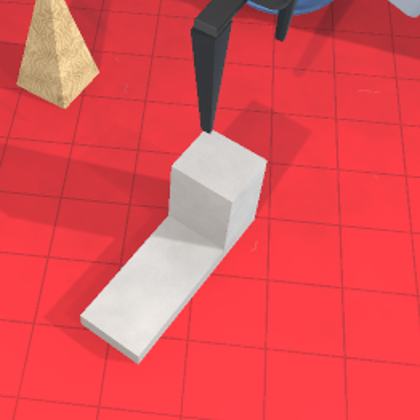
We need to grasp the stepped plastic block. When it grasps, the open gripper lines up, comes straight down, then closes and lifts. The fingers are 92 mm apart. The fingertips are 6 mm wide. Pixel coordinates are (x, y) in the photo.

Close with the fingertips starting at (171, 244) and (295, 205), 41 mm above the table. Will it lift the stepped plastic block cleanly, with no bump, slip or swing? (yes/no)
no
